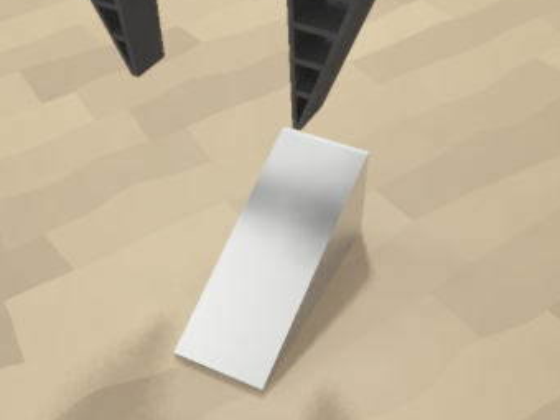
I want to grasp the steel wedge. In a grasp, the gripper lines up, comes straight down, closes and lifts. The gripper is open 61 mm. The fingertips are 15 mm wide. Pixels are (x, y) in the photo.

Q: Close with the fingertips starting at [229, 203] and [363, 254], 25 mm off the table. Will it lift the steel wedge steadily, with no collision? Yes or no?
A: Yes
